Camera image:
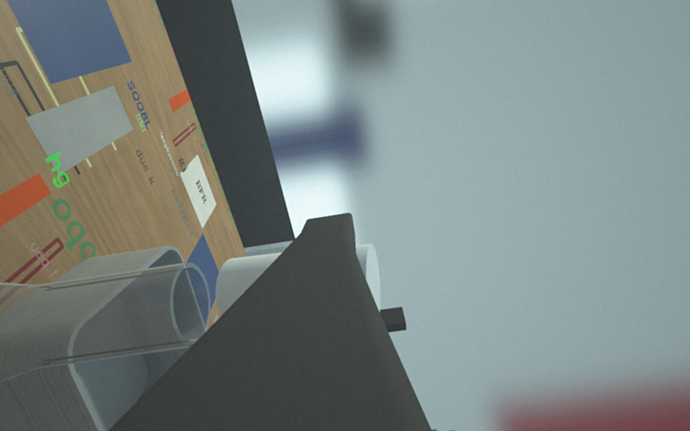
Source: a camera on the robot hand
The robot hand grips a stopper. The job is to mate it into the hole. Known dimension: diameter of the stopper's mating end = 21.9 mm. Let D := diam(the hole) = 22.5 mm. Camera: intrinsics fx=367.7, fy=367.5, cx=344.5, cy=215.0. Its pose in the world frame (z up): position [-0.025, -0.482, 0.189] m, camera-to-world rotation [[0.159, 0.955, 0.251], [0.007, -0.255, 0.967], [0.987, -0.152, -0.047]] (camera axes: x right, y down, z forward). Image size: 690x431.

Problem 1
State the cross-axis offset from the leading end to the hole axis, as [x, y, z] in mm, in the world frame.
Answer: [1.3, -3.3, 0.0]
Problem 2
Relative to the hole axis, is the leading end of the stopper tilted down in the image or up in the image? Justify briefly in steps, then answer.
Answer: Leading end at (233, 289)
30 mm back along its center line: (323, 285)
If it were straight, that would be at (326, 275)
The difference has a component of 9.8 px down in the image
At about 3.31 px/mm, that's 9.8 / 3.31 = 3.0 mm
Its back end leans asin(3.0 / 30) = 6° that way, so its leading end points up in the image
So: Up
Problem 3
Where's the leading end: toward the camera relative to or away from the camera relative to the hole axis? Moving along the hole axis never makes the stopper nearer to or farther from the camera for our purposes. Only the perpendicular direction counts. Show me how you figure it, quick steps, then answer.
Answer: Leading end at (233, 289), hole at (192, 303)
Gap along the axis ≈ 12.4 mm
Pushed straight in, it lands at (195, 294)
Its miss has a component of 3.8 px away from the camera
Scale that way ≈ 1.52 px/mm
Offset = 3.8 / 1.52 = 2.5 mm
So: Away
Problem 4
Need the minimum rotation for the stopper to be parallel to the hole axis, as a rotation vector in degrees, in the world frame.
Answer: [-12, -1, 0]
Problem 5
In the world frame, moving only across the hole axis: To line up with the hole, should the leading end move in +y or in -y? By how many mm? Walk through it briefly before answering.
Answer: Move down in the image ≈ 2.6 mm, along [0.91, -0.41, 0.00]
Move away from the camera ≈ -2.5 mm, along [0.41, 0.91, 0.00]
y: 2.6 × -0.41 + -2.5 × 0.91 = -3.3 mm
So: -y, 3.3 mm
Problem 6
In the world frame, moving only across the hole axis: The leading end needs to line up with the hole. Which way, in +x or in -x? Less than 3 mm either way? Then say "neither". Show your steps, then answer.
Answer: Move down in the image ≈ 2.6 mm, along [0.91, -0.41, 0.00]
Move away from the camera ≈ -2.5 mm, along [0.41, 0.91, 0.00]
x: 2.6 × 0.91 + -2.5 × 0.41 = 1.3 mm
So: neither
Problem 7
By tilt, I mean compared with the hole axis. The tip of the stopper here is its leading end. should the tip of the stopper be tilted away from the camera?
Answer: no
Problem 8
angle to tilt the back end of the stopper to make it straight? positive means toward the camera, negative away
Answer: -10°
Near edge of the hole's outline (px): (173, 306)
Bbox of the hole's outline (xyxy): [173, 267, 208, 341]
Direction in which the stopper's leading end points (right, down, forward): [-0.97, 0.08, 0.23]
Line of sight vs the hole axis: 64°
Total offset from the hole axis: 3.6 mm
